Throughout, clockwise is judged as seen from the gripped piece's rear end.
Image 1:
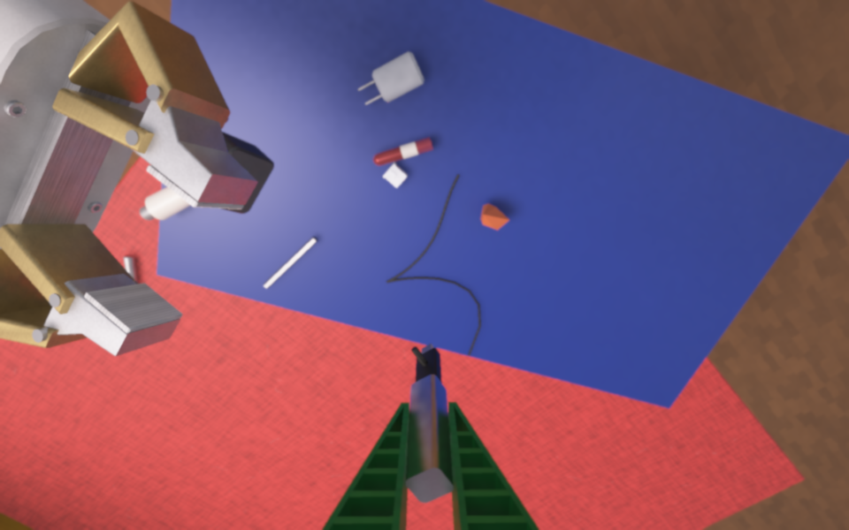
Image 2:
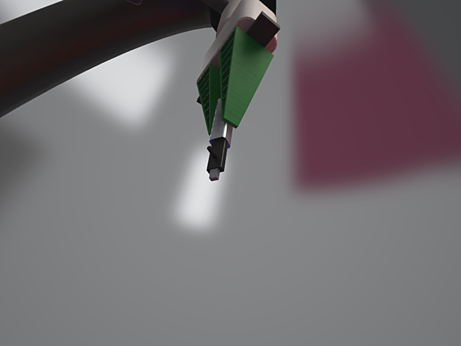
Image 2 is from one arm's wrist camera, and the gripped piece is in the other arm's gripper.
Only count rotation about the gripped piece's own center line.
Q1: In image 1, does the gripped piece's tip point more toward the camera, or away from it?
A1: Away
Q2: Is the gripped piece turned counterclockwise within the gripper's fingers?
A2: Yes
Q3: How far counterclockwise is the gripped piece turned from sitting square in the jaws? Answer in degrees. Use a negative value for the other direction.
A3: +31
